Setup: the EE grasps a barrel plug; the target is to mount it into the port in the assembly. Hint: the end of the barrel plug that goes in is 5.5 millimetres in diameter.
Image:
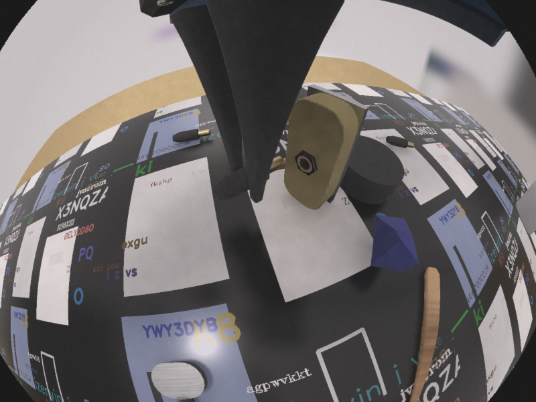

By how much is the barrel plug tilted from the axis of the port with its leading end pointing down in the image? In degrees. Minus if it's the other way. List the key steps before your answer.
Leading end at (282, 160)
30 mm back along its center line: (225, 189)
If it were straight, that would be at (230, 196)
The difference has a component of 9.0 px up in the image
At about 2.47 px/mm, that's 9.0 / 2.47 = 3.6 mm
Its tail end leans asin(3.6 / 30) = 7° that way, so its leading end points down in the image
=> 7
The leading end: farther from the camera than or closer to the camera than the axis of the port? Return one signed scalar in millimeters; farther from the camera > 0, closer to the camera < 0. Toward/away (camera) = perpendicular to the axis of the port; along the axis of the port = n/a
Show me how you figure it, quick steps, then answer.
Leading end at (282, 160), port at (304, 164)
Gap along the axis ≈ 5.9 mm
Pushed straight in, it lands at (290, 155)
Its miss has a component of 6.4 px farther from the camera
Scale that way ≈ 1.32 px/mm
Offset = 6.4 / 1.32 = 4.8 mm
=> 4.8
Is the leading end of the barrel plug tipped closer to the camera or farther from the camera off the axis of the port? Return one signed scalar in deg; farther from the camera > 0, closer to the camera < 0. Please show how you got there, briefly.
If it were straight, the barrel plug would be seen about 55° from end-on
It's seen about 58° from end-on
Its tail end leans 58 - 55 = 3° farther from the camera, so its leading end points closer to the camera
=> -3
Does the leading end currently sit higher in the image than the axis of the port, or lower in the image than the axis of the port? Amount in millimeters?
Higher, 7.3 mm
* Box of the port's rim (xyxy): [299, 158, 309, 169]
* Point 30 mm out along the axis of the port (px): (256, 200)
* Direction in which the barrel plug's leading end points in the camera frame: [0.81, -0.47, 0.36]
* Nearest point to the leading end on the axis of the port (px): (296, 170)
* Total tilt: 7°
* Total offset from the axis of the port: 8.8 mm
